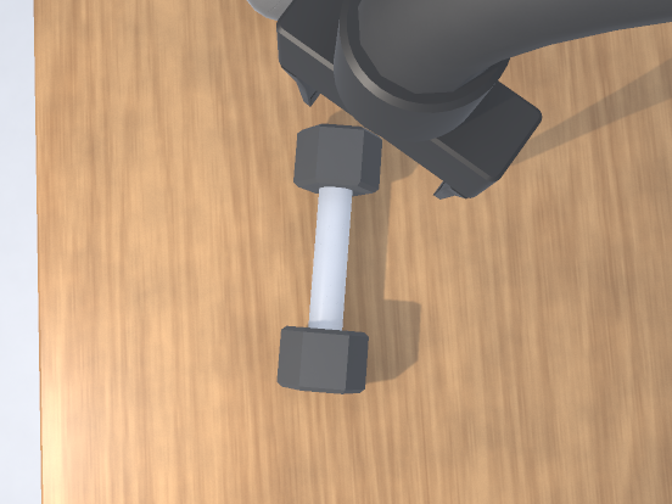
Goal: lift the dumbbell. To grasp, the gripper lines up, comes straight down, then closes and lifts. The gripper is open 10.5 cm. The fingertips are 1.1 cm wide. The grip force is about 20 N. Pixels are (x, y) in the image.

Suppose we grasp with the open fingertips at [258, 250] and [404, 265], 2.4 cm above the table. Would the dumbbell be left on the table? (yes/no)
no
